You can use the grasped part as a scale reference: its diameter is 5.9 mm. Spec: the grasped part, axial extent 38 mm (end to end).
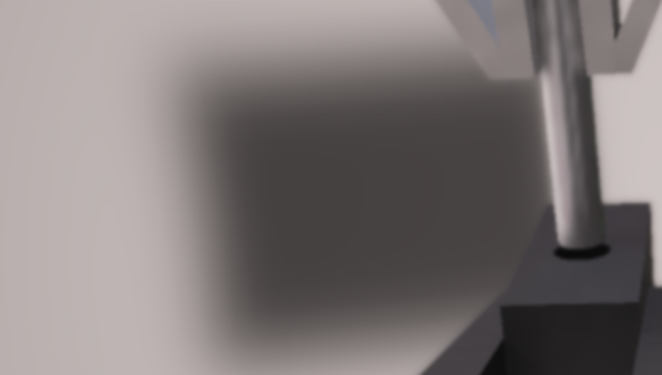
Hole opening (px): (582, 250)
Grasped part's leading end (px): (582, 242)
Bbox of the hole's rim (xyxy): [553, 241, 611, 261]
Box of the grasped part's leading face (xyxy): [559, 233, 606, 251]
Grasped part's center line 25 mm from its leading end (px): (562, 39)
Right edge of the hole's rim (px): (611, 248)
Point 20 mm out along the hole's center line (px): (571, 88)
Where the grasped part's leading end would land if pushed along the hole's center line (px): (583, 245)
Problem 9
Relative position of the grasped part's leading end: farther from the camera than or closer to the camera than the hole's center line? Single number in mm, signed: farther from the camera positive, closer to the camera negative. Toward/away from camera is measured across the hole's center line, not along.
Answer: 1.9
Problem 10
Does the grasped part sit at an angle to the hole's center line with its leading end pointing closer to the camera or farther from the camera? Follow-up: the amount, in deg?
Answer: Farther, 2°
